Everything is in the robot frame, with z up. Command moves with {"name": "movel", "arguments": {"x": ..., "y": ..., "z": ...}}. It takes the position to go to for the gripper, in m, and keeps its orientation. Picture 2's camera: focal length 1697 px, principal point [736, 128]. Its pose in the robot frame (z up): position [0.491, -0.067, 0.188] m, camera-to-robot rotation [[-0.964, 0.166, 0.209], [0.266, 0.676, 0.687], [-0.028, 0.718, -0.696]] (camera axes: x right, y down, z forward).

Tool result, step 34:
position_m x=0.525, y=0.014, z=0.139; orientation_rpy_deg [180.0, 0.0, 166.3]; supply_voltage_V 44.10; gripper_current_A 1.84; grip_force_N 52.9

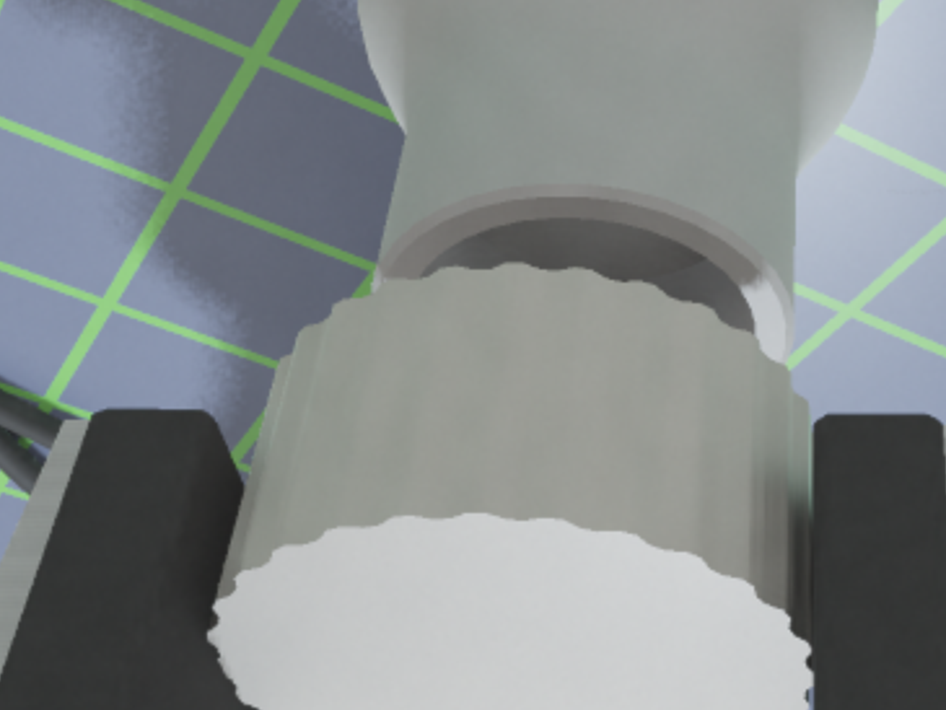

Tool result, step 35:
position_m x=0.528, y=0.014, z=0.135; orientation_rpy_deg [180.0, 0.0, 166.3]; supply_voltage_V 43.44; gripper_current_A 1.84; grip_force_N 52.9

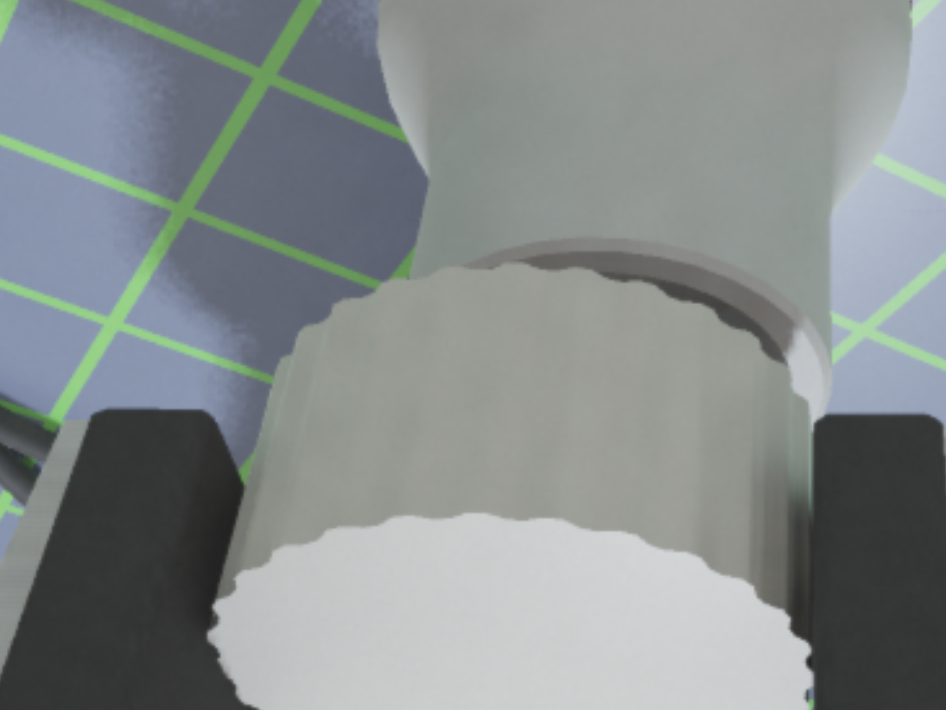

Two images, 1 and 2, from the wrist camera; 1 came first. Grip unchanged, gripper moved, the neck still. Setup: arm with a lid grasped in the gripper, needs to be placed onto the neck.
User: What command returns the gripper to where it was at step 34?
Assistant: {"name": "movel", "arguments": {"x": 0.525, "y": 0.014, "z": 0.139}}

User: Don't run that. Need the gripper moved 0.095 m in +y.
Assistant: {"name": "movel", "arguments": {"x": 0.528, "y": 0.109, "z": 0.135}}

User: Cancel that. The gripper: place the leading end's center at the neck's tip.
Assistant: {"name": "movel", "arguments": {"x": 0.526, "y": 0.019, "z": 0.128}}
